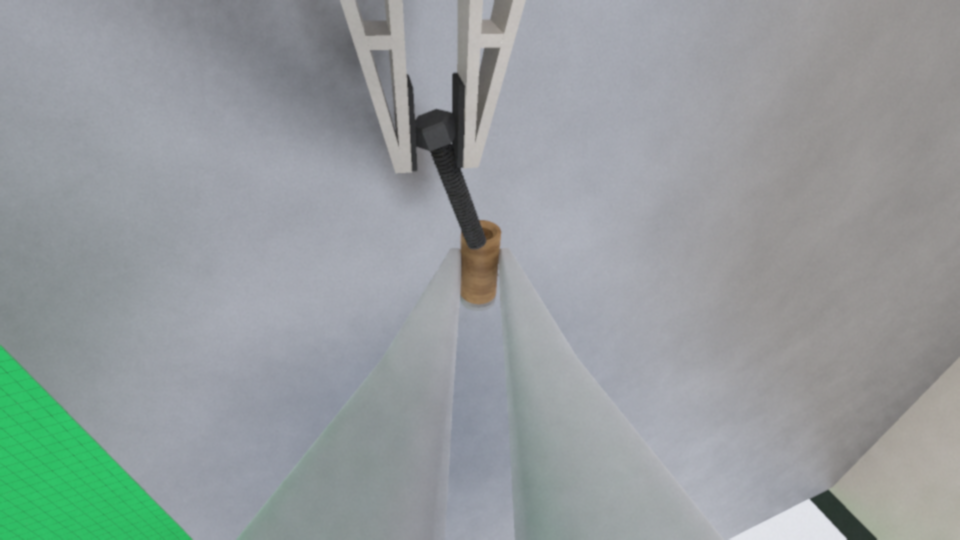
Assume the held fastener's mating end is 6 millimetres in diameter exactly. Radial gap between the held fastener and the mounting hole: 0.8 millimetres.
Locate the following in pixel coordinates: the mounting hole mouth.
(481, 231)
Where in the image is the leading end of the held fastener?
(477, 243)
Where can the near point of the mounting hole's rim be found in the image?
(480, 238)
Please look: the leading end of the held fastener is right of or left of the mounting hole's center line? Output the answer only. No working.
left
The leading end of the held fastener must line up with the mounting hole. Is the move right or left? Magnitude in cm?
right, 0.10 cm
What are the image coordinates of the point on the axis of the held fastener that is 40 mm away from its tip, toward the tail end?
(429, 118)
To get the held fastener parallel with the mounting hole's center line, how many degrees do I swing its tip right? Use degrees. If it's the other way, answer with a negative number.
-18
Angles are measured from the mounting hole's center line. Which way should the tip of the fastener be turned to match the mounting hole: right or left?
Left
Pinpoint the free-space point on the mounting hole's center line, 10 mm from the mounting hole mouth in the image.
(482, 203)
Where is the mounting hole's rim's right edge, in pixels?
(493, 231)
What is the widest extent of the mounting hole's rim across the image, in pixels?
24 px
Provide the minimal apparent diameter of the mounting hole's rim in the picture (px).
14 px
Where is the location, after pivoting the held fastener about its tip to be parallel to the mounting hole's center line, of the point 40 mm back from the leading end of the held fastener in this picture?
(483, 107)
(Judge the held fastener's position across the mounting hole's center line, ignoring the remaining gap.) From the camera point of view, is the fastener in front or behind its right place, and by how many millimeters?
In front, 7.7 mm
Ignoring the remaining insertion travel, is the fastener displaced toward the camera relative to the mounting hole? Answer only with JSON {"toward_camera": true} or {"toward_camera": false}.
{"toward_camera": true}
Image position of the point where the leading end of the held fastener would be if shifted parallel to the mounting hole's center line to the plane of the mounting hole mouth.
(477, 245)
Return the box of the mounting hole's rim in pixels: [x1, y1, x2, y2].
[468, 224, 493, 238]
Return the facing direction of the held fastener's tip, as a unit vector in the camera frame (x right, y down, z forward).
[0.27, 0.69, 0.67]
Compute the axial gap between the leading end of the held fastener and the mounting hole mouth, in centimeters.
0.10 cm
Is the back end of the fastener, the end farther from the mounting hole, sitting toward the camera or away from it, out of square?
Toward the camera
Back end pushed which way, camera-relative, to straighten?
Away from the camera.
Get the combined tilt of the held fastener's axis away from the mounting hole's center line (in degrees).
19°
